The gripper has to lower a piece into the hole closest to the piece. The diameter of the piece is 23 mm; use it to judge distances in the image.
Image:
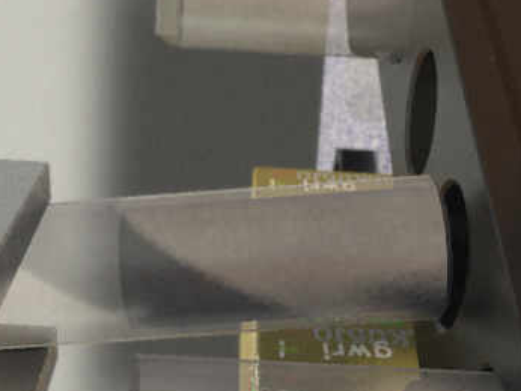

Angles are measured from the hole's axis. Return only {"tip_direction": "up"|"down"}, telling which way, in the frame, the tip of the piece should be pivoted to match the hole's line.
{"tip_direction": "down"}
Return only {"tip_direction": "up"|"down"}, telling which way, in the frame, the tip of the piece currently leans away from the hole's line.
{"tip_direction": "up"}
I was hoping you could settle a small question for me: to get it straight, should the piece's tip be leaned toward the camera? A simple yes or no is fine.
No
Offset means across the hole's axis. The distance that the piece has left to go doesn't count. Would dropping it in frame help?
Yes
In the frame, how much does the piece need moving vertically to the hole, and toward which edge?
1 mm, toward the bottom edge
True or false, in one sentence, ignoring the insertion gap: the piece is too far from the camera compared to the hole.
False, it is not too far from the camera.
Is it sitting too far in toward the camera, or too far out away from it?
Too far in toward the camera
